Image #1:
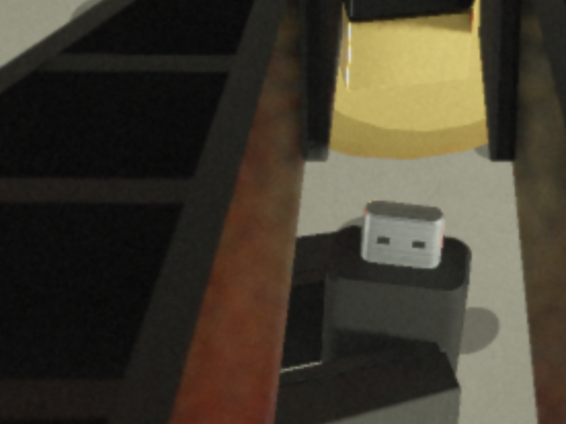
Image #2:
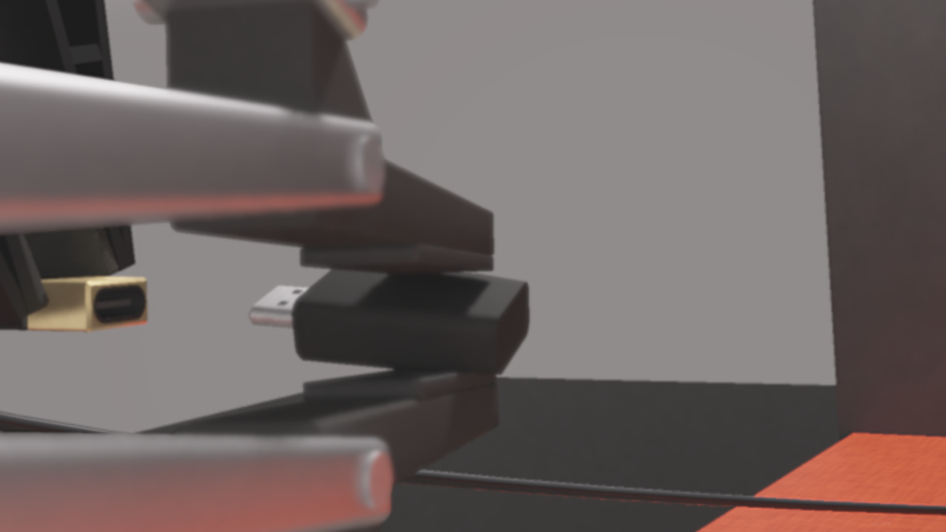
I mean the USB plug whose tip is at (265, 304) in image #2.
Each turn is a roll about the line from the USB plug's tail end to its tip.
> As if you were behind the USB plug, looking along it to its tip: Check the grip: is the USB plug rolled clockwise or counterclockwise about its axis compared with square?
Counterclockwise
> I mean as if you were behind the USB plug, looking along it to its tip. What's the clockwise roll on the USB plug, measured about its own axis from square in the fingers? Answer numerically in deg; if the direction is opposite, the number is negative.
-23
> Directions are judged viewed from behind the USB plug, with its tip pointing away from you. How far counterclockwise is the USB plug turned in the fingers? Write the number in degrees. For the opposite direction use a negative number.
23
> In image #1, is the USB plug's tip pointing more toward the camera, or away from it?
Toward
